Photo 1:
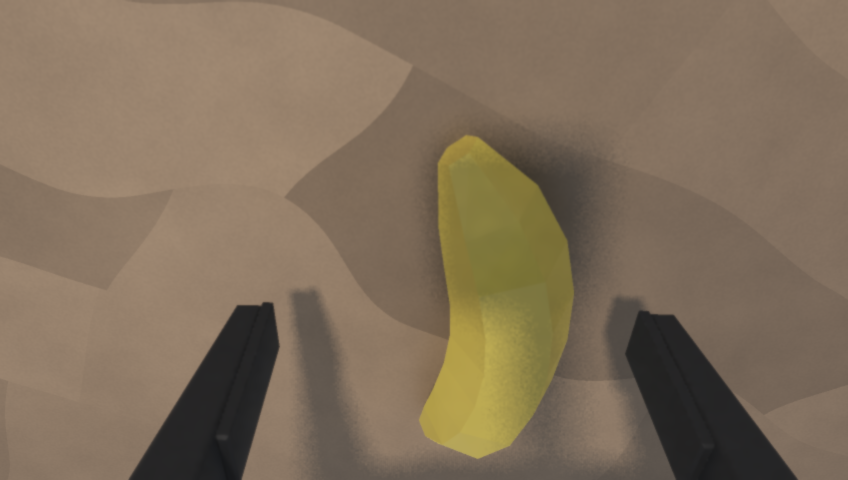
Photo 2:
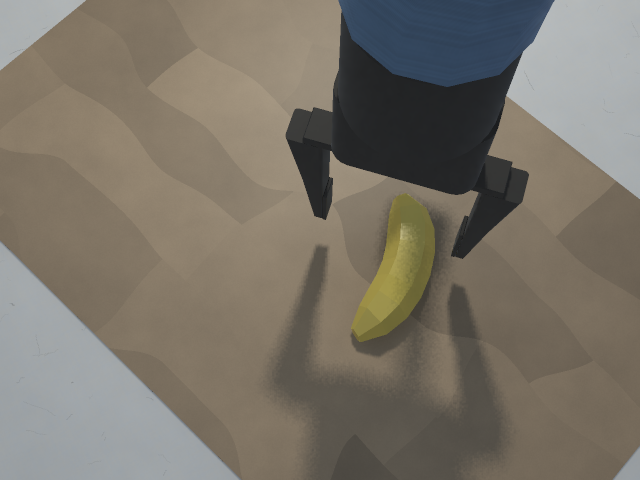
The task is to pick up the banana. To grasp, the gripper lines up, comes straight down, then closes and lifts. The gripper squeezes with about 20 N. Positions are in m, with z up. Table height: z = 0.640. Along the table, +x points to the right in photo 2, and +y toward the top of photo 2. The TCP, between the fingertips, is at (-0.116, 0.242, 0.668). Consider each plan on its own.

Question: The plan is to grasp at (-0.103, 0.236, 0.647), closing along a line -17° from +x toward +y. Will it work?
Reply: Yes.

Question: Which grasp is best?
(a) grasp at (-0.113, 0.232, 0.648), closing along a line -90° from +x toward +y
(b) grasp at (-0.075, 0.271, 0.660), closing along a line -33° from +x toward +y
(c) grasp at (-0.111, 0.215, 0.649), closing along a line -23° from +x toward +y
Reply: (c)

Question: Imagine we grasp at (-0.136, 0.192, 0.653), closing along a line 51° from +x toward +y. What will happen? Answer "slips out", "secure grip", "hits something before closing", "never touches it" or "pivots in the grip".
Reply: hits something before closing

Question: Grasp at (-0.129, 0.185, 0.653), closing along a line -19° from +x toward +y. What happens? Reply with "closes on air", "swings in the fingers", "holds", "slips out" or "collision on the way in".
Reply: slips out

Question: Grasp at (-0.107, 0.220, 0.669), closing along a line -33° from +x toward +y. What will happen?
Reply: The fingers miss it, and close on air.

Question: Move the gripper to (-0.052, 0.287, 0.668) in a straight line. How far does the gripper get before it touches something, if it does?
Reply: All the way
